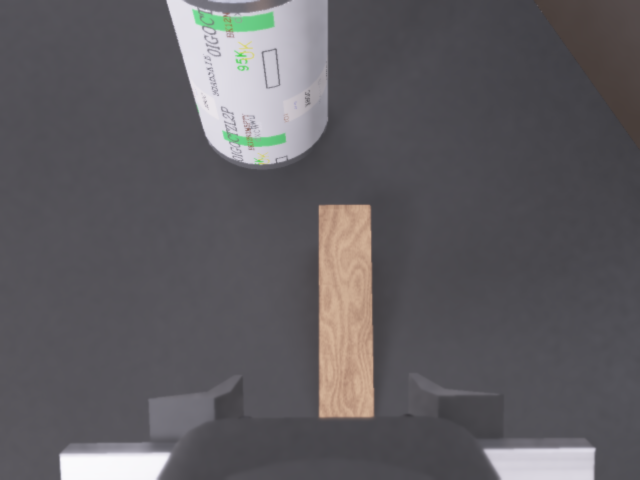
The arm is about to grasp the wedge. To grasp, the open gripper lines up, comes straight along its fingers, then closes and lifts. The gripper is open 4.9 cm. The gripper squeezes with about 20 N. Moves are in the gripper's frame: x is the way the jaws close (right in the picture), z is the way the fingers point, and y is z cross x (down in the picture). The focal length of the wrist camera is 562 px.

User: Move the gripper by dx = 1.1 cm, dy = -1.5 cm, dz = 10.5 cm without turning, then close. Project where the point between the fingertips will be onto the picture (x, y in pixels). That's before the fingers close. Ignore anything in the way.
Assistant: (347, 288)

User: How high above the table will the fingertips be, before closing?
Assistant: 1.2 cm

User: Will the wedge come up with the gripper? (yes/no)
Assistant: yes

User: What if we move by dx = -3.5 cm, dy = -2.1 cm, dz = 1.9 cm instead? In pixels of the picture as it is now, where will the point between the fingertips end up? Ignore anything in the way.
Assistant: (216, 319)

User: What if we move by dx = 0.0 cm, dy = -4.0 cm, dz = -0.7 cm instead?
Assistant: (324, 271)

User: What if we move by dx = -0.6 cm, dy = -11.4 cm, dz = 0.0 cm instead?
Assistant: (298, 2)

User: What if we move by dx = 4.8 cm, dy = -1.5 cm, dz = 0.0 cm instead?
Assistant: (487, 351)

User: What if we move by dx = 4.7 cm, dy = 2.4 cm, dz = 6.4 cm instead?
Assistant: (439, 397)

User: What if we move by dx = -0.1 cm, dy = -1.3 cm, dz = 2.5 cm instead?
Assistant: (322, 337)

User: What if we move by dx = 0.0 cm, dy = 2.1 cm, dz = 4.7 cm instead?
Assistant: (326, 409)
